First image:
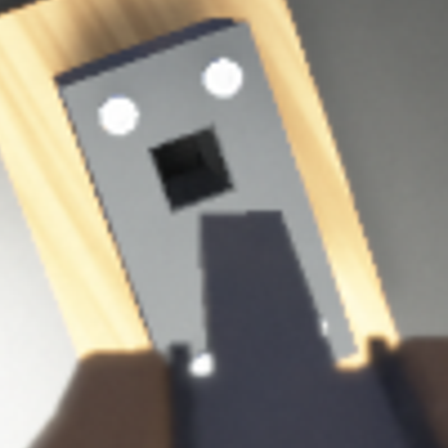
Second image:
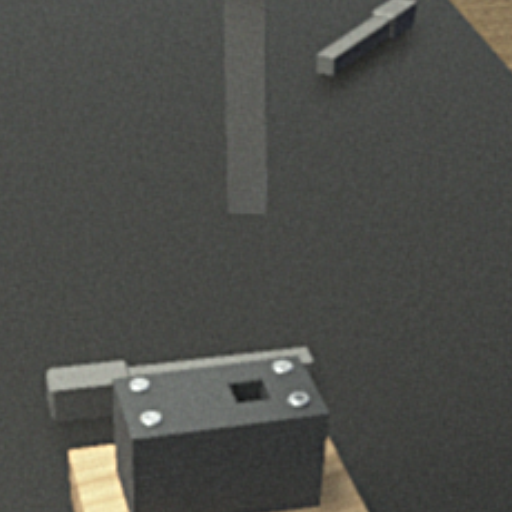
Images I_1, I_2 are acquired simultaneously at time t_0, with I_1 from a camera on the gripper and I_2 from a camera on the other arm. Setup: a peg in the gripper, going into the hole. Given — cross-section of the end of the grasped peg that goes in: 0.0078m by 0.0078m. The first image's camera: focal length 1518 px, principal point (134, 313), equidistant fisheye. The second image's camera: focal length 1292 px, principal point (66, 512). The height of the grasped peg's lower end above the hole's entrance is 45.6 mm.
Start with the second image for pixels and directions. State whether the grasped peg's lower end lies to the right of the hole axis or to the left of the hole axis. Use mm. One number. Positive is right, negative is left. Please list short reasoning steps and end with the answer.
Tip at (247, 207), hole at (250, 390)
Gap along the axis ≈ 45.6 mm
Pushed straight in, it lands at (239, 385)
Its miss has a component of 10.6 px left
Scale that way ≈ 4.3 px/mm
Offset = 10.6 / 4.3 = 2.5 mm
Final answer: -2.5

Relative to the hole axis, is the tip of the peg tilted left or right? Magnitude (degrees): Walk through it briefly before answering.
Tip at (247, 207)
30 mm back along its center line: (245, 63)
If it were straight, that would be at (253, 68)
The difference has a component of 8.0 px left
At about 5.08 px/mm, that's 8.0 / 5.08 = 1.6 mm
Its back end leans asin(1.6 / 30) = 3° that way, so its tip points right
Final answer: right, 3 degrees

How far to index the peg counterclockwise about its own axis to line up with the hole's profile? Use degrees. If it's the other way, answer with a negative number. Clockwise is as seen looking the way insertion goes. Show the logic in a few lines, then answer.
Across its tip, its midline runs from (228, 208) to (266, 207)
Matched to the hole, that would run from (229, 210) to (265, 205)
So it's rolled about 17° clockwise
Final answer: 17

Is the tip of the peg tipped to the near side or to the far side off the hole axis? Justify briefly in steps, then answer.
If it were straight, the peg would be seen about 63° from end-on
It's seen about 70° from end-on
Its back end leans 70 - 63 = 7° to the far side, so its tip points to the near side
Final answer: near side

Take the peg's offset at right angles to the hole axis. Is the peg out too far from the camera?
Yes
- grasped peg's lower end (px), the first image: (240, 251)
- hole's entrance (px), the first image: (192, 168)
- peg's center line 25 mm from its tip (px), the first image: (256, 323)
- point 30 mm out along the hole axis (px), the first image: (230, 202)
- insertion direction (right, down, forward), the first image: [-0.10, -0.21, 0.97]
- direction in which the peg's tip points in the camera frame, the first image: [0.02, -0.27, 0.96]
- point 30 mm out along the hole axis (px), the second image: (255, 277)
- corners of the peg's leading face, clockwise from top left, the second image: (229, 202), (266, 200), (265, 213), (227, 214)
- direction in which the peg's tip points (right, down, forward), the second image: [0.09, 0.84, 0.54]
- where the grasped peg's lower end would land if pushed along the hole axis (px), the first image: (179, 189)
